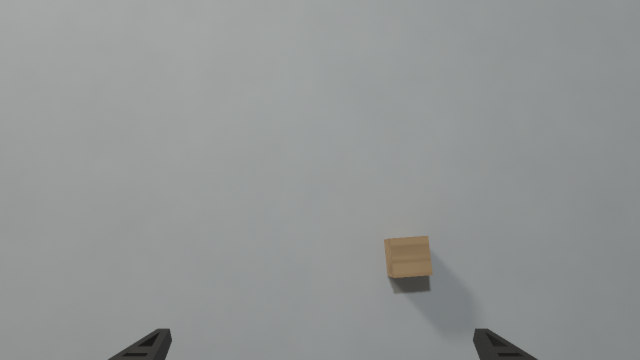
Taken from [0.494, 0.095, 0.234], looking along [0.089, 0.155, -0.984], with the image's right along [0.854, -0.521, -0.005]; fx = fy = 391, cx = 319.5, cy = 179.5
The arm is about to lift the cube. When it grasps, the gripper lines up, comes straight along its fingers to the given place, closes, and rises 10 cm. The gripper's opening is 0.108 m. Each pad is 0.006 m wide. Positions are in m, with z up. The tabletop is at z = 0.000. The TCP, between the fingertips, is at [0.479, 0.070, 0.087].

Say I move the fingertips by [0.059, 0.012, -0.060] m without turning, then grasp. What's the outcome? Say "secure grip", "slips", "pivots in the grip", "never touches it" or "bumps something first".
never touches it

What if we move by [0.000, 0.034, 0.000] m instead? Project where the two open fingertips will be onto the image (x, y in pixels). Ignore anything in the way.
[128, 251] and [420, 251]
